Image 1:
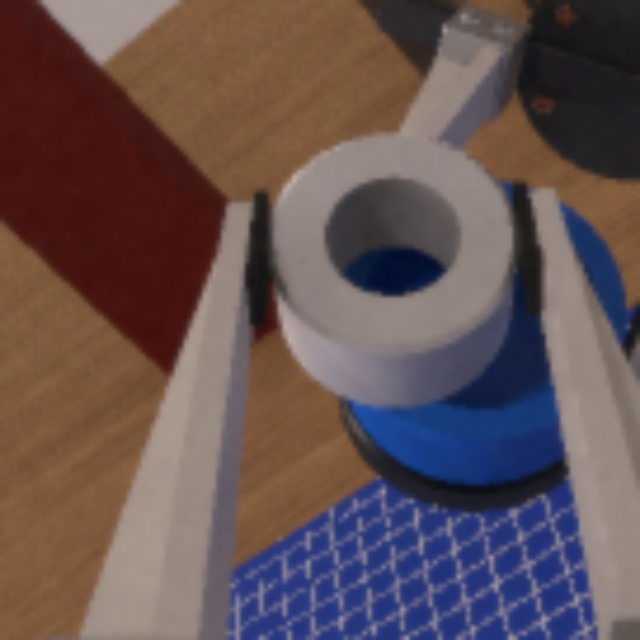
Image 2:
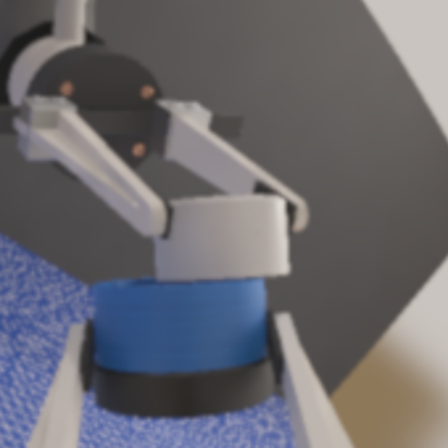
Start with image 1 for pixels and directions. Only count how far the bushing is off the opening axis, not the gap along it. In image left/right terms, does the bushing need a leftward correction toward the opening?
No
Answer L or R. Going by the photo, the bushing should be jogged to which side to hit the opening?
R
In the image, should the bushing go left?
No
